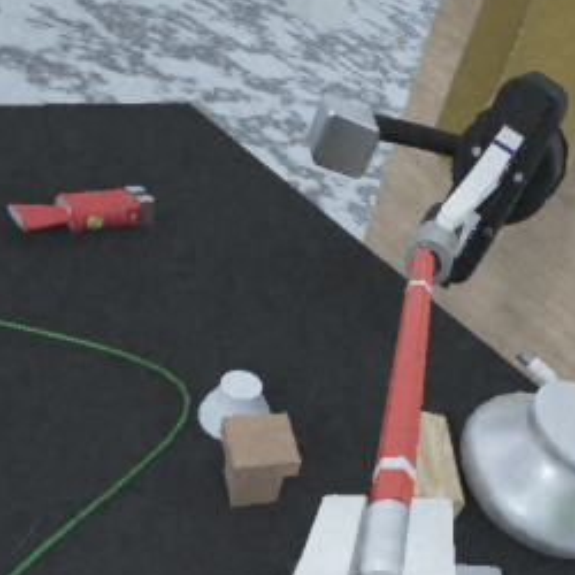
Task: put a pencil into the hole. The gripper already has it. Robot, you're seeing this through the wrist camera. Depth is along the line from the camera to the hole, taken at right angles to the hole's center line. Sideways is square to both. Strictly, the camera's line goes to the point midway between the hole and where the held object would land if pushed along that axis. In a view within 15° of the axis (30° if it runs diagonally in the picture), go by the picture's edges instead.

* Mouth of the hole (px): [427, 263]
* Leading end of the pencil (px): [424, 246]
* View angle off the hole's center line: 22°
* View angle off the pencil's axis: 19°
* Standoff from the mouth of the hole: 9.6 mm
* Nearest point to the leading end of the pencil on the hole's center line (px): [424, 272]
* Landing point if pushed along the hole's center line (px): [428, 237]

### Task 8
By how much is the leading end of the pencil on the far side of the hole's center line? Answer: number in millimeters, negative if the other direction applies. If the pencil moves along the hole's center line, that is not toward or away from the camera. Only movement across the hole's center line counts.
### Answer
-9.4

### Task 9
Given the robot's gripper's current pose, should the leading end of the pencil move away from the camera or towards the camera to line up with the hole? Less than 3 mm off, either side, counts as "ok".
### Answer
Away

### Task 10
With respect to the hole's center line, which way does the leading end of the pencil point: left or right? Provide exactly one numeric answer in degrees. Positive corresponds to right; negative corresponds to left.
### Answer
-5

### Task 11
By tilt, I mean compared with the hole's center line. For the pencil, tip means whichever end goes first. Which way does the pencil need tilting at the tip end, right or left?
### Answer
Right
